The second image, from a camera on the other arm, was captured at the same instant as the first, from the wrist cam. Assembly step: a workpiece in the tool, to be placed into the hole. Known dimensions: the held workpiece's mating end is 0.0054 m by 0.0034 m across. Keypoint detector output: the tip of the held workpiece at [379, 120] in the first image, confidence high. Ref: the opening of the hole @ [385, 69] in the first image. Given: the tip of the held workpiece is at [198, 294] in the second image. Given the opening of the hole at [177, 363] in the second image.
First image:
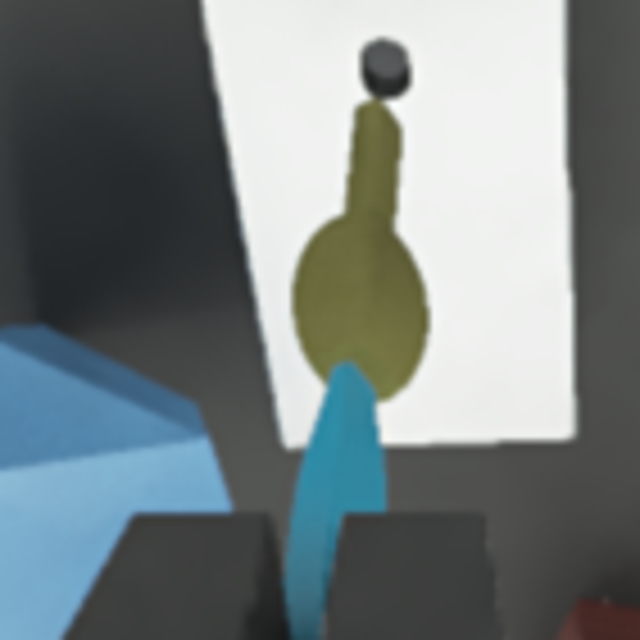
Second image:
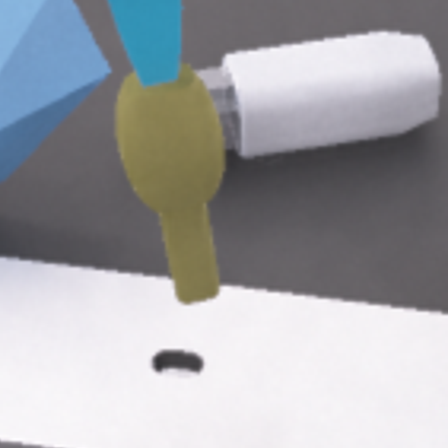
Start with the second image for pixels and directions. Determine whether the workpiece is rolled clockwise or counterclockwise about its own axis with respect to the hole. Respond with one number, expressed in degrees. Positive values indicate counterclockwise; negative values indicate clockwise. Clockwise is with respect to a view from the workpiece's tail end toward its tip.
24
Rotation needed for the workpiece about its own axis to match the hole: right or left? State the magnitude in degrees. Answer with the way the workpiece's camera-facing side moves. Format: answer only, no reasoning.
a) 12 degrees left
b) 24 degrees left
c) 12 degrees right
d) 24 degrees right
b
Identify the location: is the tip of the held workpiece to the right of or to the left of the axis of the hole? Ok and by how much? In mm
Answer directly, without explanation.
3 mm right
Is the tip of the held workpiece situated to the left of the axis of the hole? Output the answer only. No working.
No
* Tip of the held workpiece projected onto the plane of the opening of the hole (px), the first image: [383, 38]
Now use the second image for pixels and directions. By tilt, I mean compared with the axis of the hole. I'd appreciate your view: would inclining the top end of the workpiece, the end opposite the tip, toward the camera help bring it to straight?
Yes
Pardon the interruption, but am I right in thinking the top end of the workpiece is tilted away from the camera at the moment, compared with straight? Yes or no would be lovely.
Yes
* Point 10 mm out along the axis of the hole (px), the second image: [172, 301]
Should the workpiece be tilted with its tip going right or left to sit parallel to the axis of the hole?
Left
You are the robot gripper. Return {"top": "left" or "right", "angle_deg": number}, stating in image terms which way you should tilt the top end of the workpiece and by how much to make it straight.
{"top": "right", "angle_deg": 6}
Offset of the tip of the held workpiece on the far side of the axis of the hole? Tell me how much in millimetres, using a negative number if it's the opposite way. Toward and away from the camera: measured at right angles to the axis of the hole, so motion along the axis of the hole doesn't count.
-1
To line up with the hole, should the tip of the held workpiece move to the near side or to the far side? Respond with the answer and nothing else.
Far side
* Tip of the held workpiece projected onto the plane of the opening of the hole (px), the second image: [202, 367]
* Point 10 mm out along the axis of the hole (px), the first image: [381, 138]
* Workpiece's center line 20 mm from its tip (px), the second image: [171, 145]
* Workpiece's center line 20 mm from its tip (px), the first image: [362, 300]
